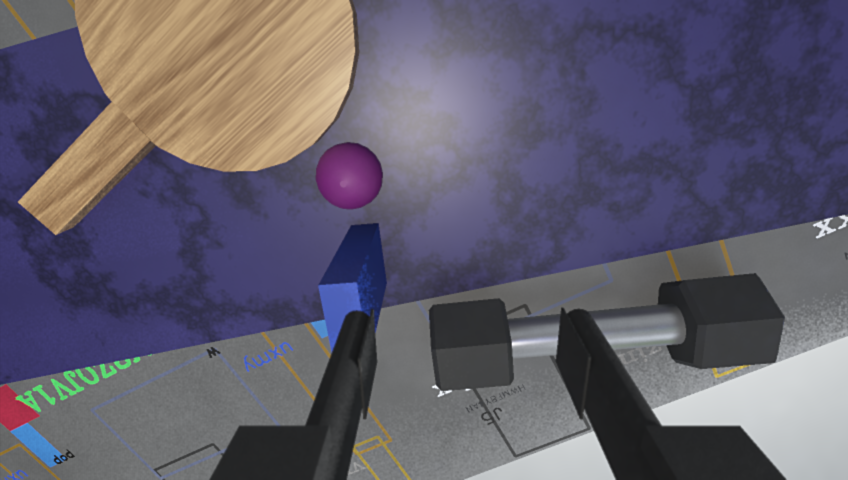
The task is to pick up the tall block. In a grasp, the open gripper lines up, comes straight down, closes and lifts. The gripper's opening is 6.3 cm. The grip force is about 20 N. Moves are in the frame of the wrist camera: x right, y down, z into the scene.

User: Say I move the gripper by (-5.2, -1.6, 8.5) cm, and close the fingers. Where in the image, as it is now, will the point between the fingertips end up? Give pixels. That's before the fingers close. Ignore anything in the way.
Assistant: (354, 272)

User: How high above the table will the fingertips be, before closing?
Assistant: 4.1 cm

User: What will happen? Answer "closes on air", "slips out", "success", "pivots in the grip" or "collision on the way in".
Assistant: success
